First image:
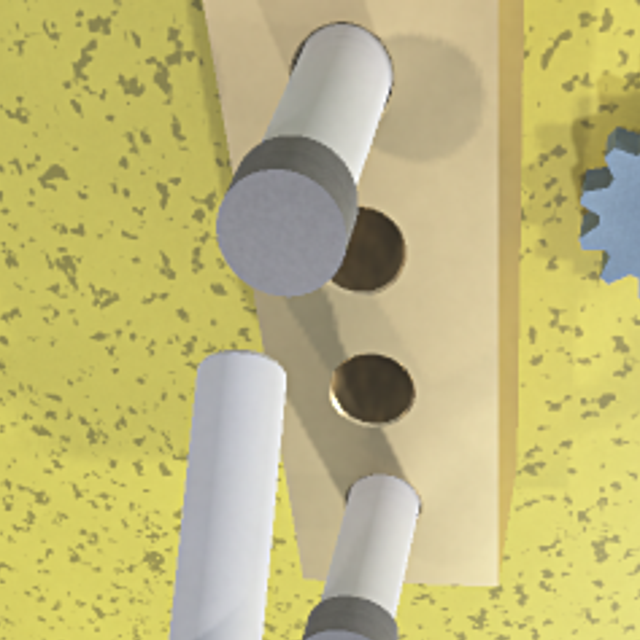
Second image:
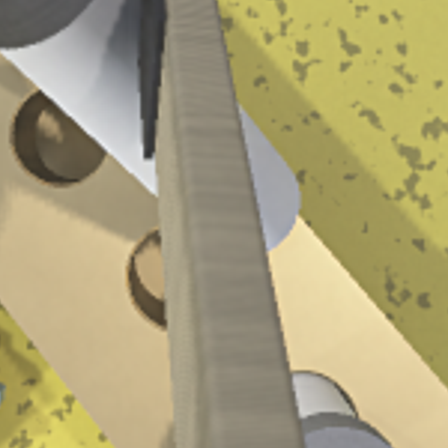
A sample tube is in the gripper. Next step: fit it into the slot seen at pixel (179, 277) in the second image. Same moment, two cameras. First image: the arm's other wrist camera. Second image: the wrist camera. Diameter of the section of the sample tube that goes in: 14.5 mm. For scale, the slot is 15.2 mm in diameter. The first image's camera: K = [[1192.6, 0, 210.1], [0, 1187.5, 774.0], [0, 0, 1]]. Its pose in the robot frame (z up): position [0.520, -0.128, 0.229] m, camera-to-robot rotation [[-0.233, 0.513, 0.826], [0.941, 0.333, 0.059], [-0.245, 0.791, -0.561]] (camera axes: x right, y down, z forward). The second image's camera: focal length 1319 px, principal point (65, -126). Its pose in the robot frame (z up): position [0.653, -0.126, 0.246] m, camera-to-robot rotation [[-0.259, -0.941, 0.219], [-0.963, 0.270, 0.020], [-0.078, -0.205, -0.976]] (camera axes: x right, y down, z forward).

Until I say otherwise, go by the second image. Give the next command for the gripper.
Tilt the sample tube's rear end 19.0 deg to the right and 19.6 deg toward the bottom of the picture, pivoting on its tip. Shift the sample tube 8.8 mm to the left and 11.6 mm toward the bottom of the picture. Then guide it straight in.
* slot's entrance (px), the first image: (358, 252)
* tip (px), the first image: (242, 369)
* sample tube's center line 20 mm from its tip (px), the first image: (230, 487)
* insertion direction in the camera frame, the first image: [0.24, -0.79, 0.56]
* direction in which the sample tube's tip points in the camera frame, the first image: [0.10, -0.98, 0.15]
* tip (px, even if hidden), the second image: (247, 204)
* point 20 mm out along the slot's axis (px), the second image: (180, 291)
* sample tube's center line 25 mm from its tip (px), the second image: (185, 136)
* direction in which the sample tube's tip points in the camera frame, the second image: [0.39, 0.50, 0.77]
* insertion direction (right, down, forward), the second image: [0.08, 0.21, 0.98]
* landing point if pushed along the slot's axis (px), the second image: (237, 197)
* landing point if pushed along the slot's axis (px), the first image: (279, 273)
